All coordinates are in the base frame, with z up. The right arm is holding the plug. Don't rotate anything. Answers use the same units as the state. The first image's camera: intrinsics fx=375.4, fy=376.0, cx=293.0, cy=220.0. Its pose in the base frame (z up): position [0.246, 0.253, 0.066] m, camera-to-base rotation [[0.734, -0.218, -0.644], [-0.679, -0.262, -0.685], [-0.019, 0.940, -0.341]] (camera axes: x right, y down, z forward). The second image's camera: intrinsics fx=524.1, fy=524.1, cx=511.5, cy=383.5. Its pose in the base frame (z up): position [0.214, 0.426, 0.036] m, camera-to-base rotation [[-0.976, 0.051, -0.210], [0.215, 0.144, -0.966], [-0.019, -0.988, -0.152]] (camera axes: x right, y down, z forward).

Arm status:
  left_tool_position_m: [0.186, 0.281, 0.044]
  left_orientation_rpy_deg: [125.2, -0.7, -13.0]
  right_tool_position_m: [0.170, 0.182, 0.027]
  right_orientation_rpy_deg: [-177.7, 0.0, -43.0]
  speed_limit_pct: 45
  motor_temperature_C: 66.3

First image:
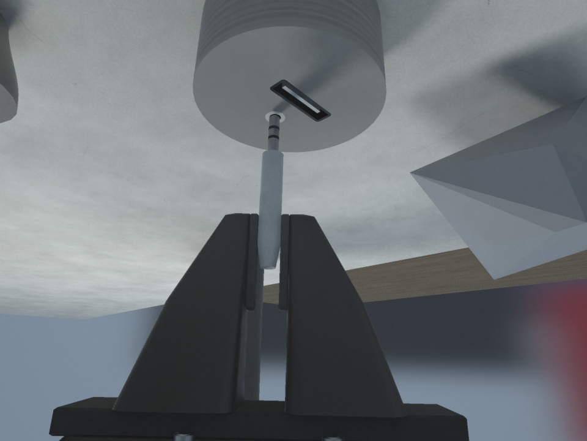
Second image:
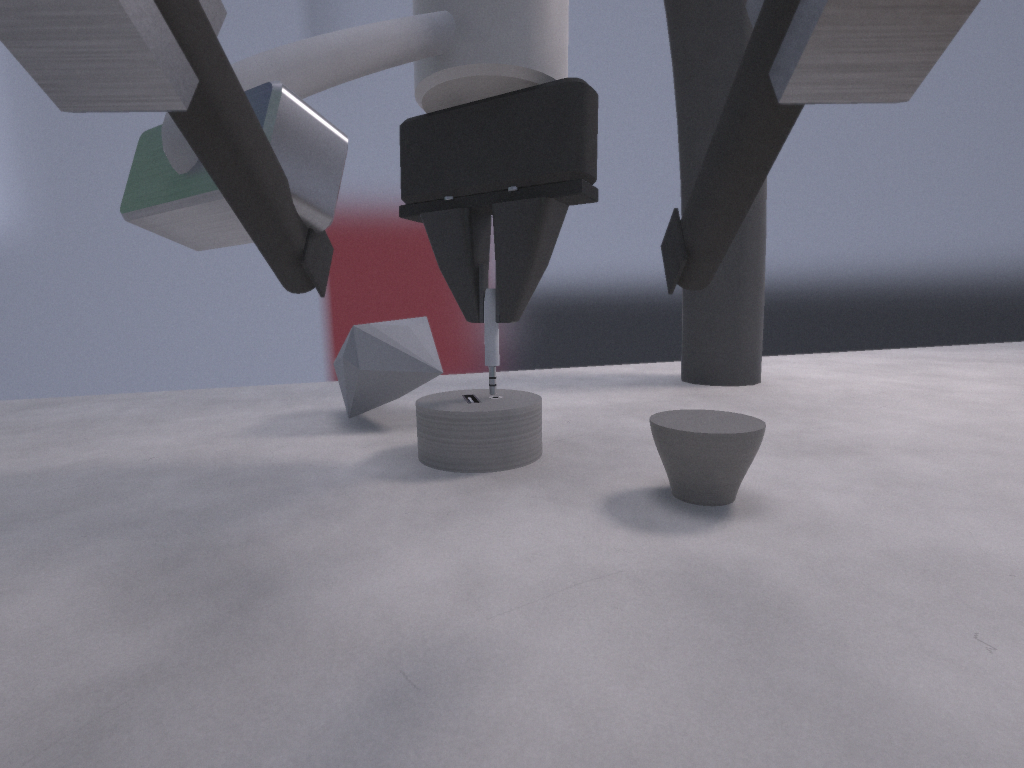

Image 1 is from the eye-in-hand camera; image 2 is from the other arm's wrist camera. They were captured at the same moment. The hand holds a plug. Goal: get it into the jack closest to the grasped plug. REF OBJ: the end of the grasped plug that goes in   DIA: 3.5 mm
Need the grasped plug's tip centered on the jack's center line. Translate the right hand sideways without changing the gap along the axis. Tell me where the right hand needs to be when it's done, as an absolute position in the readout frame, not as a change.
[0.168, 0.180, 0.027]
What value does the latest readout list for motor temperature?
66.3 C
